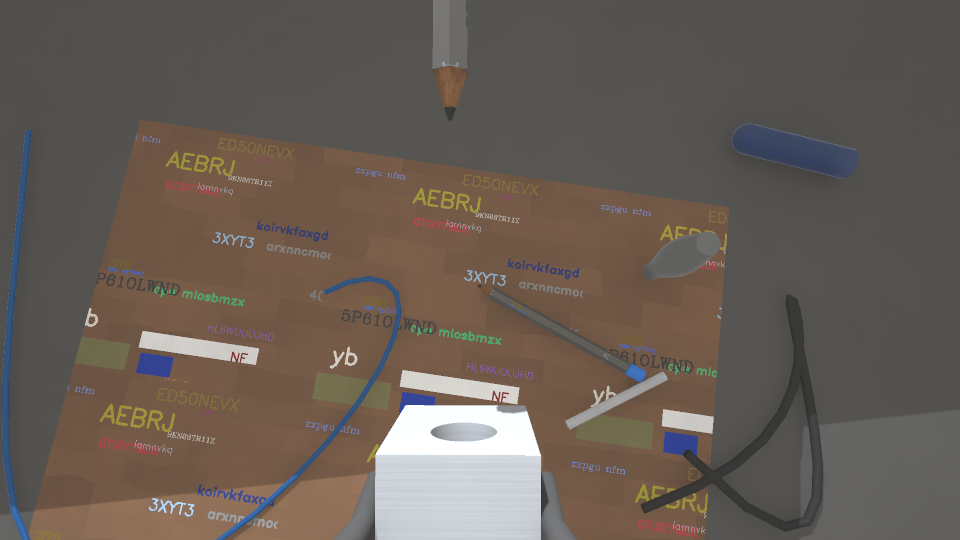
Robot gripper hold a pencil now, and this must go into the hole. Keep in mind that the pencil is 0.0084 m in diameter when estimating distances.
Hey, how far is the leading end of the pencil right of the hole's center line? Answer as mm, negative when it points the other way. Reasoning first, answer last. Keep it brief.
Leading end at [450, 120], hole at [463, 431]
Gap along the axis ≈ 68.0 mm
Pushed straight in, it lands at [448, 440]
Its miss has a component of 15.1 px left
Scale that way ≈ 4.6 px/mm
Offset = 15.1 / 4.6 = 3.3 mm
So: -3.3
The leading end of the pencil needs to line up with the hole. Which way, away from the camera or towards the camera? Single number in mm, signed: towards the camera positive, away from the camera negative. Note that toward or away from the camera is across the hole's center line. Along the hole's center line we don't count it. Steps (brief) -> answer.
Leading end at [450, 120], hole at [463, 431]
Gap along the axis ≈ 68.0 mm
Pushed straight in, it lands at [448, 440]
Its miss has a component of 8.9 px towards the camera
Scale that way ≈ 1.36 px/mm
Offset = 8.9 / 1.36 = 6.5 mm
So: -6.5
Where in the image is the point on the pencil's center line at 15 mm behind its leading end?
[450, 50]
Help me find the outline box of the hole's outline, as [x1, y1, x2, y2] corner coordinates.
[430, 422, 496, 441]
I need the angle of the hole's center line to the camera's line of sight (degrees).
74
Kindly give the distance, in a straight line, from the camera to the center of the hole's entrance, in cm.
12.7 cm
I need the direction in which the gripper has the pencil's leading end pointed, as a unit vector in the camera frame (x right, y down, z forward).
[-0.01, 1.00, -0.01]
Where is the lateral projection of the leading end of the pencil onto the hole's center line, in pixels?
[465, 128]
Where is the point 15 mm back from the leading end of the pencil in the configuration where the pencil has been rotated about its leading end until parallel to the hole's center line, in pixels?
[450, 50]
